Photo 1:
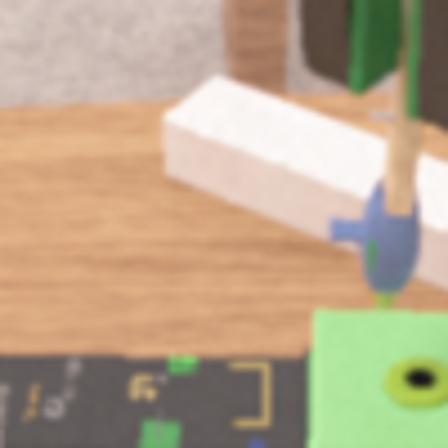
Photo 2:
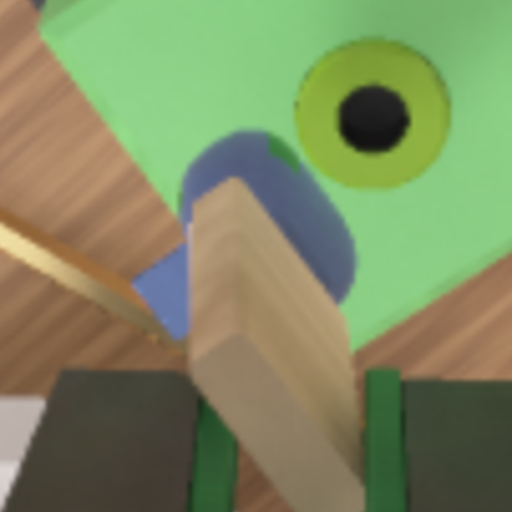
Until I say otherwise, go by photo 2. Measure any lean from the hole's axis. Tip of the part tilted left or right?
Left

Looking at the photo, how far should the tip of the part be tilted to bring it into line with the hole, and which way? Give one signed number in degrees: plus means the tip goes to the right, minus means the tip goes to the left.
2°

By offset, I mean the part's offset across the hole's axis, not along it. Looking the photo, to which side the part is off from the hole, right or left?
Left

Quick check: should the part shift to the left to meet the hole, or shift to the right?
It should shift to the right.

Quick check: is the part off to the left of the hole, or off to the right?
It's off to the left.

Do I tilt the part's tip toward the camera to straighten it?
Yes.

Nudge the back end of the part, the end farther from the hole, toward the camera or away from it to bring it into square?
Away from it
